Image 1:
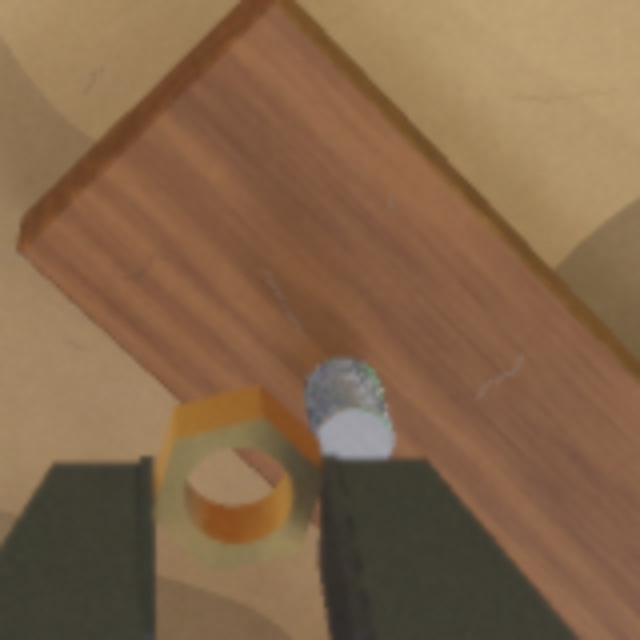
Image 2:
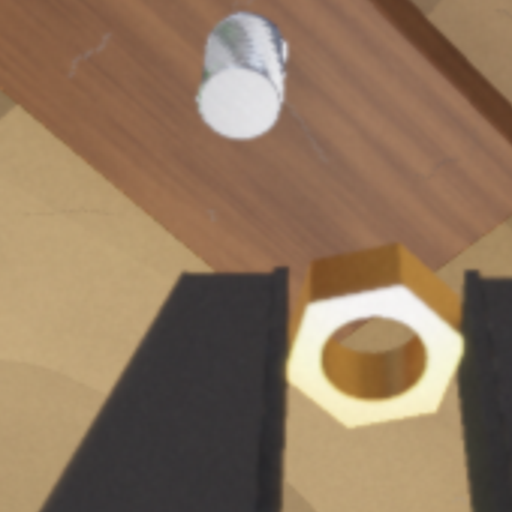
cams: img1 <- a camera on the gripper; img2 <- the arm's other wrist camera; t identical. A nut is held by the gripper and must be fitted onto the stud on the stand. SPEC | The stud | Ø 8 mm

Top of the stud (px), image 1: (353, 444)
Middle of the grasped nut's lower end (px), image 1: (235, 459)
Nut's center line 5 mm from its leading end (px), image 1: (237, 486)
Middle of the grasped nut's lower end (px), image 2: (372, 310)
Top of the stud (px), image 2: (239, 103)
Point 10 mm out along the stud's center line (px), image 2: (232, 156)
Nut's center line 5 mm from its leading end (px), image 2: (373, 346)
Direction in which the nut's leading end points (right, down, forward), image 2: [0.00, -0.54, 0.84]
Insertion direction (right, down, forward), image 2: [0.00, -0.54, 0.84]
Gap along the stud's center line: 2.04 cm
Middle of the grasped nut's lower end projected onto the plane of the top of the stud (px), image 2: (368, 187)
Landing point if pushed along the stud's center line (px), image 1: (226, 362)

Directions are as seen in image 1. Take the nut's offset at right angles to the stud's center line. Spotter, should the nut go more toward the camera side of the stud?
No

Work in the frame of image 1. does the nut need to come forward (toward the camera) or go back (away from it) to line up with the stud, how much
back, 10.7 mm

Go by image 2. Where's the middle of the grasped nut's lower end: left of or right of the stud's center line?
Right

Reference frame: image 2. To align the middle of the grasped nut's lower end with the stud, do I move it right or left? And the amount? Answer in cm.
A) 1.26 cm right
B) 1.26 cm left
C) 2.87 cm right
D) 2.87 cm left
B
